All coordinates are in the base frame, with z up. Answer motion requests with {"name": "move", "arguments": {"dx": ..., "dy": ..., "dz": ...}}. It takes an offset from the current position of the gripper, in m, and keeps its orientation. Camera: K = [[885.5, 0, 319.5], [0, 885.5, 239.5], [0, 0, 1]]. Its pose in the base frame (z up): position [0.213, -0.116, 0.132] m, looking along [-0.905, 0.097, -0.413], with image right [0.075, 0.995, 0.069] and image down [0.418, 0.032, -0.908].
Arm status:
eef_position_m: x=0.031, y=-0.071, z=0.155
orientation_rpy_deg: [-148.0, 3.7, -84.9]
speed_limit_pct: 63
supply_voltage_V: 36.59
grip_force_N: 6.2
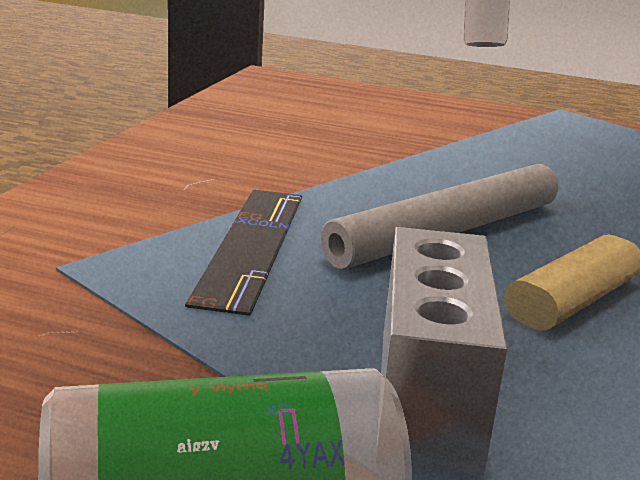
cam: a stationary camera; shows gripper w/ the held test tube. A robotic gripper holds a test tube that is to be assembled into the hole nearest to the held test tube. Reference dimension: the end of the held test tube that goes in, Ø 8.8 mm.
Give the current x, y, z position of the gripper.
x=0.031, y=-0.071, z=0.155
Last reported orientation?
[-148.0, 3.7, -84.9]
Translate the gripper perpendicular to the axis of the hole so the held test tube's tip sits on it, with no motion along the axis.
{"name": "move", "arguments": {"dx": 0.000, "dy": -0.001, "dz": 0.000}}
